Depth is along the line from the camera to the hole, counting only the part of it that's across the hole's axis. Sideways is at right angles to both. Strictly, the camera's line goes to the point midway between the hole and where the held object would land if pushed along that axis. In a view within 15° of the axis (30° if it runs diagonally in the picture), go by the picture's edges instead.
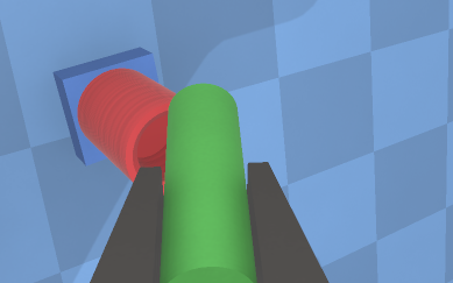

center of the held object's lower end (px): [203, 112]
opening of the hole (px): [173, 150]
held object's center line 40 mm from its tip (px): [207, 247]
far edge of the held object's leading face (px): [226, 132]
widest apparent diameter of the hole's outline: 72 px
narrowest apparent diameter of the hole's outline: 60 px
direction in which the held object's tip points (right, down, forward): [-0.12, -0.54, 0.83]
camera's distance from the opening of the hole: 14.8 cm
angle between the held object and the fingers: 0 degrees
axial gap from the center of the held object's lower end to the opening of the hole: 7 mm
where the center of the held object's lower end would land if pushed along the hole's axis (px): [188, 104]

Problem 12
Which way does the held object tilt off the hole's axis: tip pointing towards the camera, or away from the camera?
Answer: away

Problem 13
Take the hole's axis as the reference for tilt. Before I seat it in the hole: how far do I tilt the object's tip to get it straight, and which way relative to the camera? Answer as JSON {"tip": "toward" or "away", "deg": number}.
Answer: {"tip": "toward", "deg": 10}

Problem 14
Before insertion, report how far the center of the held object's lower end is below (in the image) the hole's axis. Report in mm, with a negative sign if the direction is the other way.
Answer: -10

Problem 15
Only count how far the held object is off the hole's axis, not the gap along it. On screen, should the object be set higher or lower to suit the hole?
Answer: lower

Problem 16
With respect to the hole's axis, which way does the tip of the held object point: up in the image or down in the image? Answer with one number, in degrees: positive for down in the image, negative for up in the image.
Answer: -29

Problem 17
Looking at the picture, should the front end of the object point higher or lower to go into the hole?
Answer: lower
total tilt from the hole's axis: 30 degrees
